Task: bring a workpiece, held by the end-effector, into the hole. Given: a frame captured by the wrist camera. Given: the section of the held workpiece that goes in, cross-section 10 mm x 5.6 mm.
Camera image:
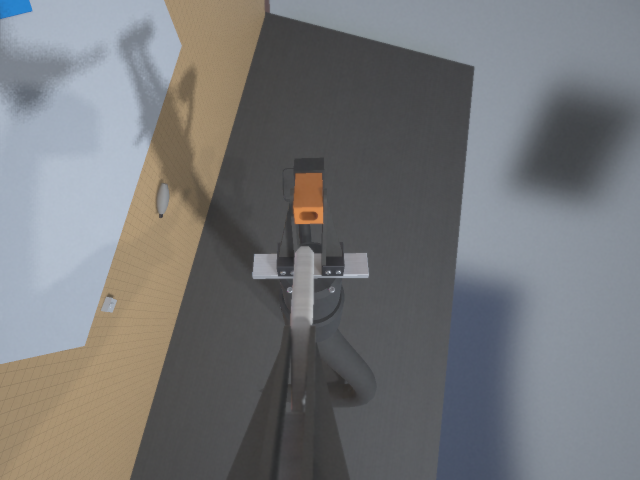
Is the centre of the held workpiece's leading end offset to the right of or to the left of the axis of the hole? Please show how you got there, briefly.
Leading end at [304, 248], hole at [308, 216]
Gap along the axis ≈ 29.1 mm
Pushed straight in, it lands at [305, 213]
Its miss has a component of 2.6 px to the left
Scale that way ≈ 1.68 px/mm
Offset = 2.6 / 1.68 = 1.5 mm
Final answer: Left

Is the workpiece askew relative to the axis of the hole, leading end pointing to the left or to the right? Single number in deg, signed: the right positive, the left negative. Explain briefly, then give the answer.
Leading end at [304, 248]
50 mm back along its center line: [301, 332]
If it were straight, that would be at [302, 332]
The difference has a component of 0.9 px to the left
At about 2.35 px/mm, that's 0.9 / 2.35 = 0.4 mm
Its rear end leans asin(0.4 / 50) = 0° that way
Final answer: 0
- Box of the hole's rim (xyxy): [298, 211, 318, 220]
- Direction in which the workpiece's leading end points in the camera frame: [0.00, -0.69, 0.72]
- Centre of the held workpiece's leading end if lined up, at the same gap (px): [307, 251]
